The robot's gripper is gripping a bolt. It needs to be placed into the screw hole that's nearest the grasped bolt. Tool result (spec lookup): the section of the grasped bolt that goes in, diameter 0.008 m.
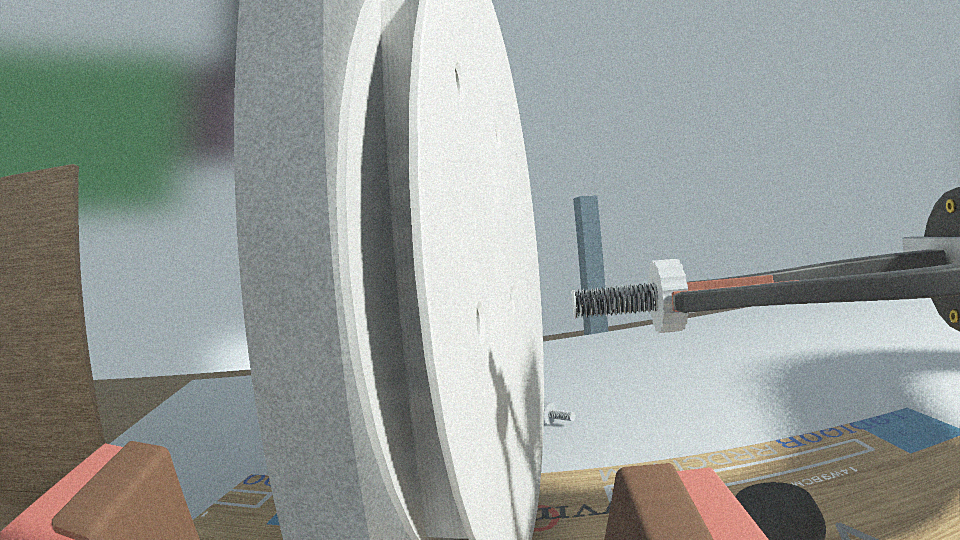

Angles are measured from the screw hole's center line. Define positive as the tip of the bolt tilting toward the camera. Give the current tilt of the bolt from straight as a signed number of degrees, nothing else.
4

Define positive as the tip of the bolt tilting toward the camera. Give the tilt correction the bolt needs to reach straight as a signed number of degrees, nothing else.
-4

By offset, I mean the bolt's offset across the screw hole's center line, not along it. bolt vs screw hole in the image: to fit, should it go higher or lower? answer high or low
low

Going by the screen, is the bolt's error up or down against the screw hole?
The error is up on the screen.

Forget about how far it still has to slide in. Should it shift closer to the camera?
No

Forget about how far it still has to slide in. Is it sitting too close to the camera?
Yes
